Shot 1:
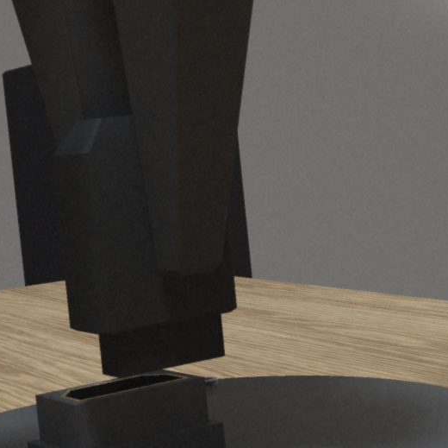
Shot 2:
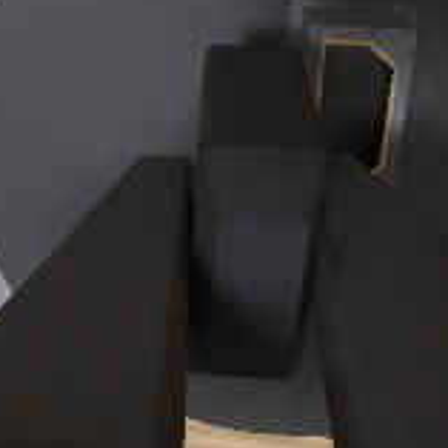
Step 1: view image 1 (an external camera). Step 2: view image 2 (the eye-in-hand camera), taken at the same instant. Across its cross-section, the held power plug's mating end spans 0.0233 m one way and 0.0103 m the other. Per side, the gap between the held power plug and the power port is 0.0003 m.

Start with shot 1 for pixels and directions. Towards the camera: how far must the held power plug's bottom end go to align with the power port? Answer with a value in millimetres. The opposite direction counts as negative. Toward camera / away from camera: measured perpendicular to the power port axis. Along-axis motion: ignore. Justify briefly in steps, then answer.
Shot 1: tip at [158, 364], power port at [119, 386]
Shot 2: tip at [244, 122], power port at [352, 117]
Let g be the gap along the axis, d the offset away from shot 1's camera, and s the offset to the right in shot 1
s ≈ 8.0 mm
In shot 1 it looks 3.2 mm out along the axis: 0.98 g + 0.18 d = 3.2
In shot 2 it looks -4.6 mm out along the axis: 0.42 g + 0.74 d + 0.53 s = -4.6
Solving: g = 6.1 mm, d = -15.4 mm
Answer: -15.4
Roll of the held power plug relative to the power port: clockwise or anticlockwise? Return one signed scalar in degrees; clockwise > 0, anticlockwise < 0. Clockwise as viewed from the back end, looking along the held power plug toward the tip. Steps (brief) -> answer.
Across its tip, its midline runs from [105, 375] to [210, 353]
Matched to the power port, that would run from [105, 375] to [210, 353]
So it's rolled about 0°
Answer: 0
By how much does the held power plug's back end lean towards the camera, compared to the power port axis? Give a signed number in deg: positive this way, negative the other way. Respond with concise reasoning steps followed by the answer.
If it were straight, the held power plug would be seen about 80° from end-on
It's seen about 80° from end-on
Its back end leans 80 - 80 = 0°
Answer: 0
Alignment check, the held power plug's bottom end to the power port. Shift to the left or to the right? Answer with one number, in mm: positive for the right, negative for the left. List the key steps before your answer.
Tip at [158, 364], power port at [119, 386]
Gap along the axis ≈ 6.1 mm
Pushed straight in, it lands at [162, 396]
Its miss has a component of 41.0 px to the right
Scale that way ≈ 5.15 px/mm
Offset = 41.0 / 5.15 = 8.0 mm
Answer: -8.0
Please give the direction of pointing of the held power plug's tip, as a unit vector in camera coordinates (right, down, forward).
[0.10, 0.99, 0.05]
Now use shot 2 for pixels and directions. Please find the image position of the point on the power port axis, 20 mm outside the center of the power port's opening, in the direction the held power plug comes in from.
[372, 174]
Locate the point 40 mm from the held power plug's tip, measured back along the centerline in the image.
[253, 266]
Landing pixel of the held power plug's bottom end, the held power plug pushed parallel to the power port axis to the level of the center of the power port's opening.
[242, 107]
